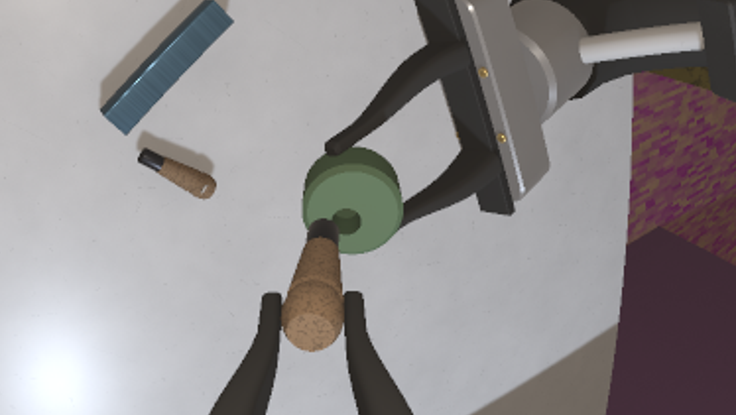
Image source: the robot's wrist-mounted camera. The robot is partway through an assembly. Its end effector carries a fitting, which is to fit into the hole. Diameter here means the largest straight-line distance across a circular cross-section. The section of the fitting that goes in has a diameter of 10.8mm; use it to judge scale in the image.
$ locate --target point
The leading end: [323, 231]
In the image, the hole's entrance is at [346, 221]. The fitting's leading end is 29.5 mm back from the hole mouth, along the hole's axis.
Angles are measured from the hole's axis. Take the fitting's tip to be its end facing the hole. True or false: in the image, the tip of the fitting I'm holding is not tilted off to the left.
True
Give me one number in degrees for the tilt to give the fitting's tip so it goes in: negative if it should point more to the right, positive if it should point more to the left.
+2°
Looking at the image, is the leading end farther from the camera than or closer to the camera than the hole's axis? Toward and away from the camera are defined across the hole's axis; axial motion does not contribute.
closer
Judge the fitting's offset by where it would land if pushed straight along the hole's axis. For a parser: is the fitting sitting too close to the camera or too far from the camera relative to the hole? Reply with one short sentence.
It is too close to the camera.
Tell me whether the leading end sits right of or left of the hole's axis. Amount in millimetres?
left, 8.1 mm
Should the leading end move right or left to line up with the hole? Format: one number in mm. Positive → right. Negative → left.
8.1
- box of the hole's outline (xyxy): [331, 208, 361, 235]
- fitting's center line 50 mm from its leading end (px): [312, 321]
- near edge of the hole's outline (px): [346, 208]
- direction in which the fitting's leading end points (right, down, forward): [0.07, -0.50, 0.86]
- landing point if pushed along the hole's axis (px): [325, 194]
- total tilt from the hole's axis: 2 degrees
